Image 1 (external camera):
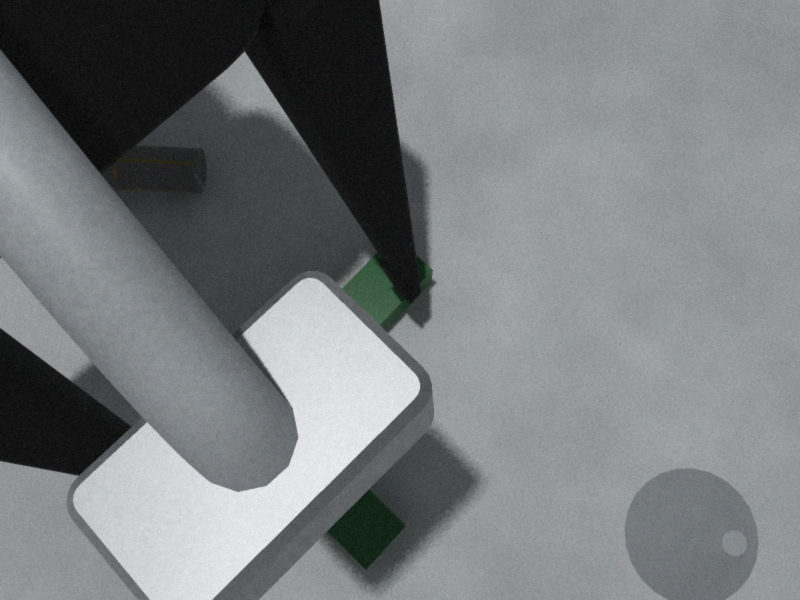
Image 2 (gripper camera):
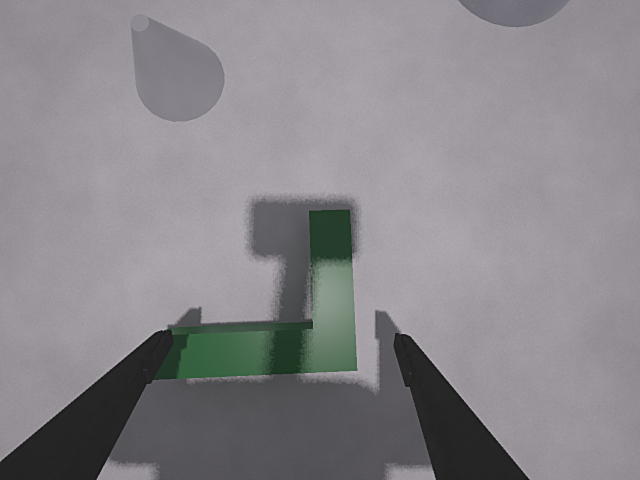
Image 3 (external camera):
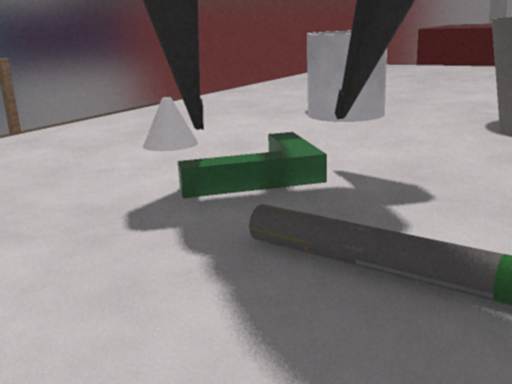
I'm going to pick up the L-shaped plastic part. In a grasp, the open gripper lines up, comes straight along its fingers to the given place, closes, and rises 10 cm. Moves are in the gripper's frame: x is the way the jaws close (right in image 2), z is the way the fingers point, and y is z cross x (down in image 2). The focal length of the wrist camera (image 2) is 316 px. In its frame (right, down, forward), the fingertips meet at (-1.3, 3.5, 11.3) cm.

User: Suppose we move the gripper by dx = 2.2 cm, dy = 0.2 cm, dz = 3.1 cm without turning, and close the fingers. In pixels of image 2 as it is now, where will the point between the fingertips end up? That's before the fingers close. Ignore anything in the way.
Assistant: (340, 292)

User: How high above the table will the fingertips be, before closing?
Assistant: 0.7 cm

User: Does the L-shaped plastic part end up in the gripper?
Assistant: Yes
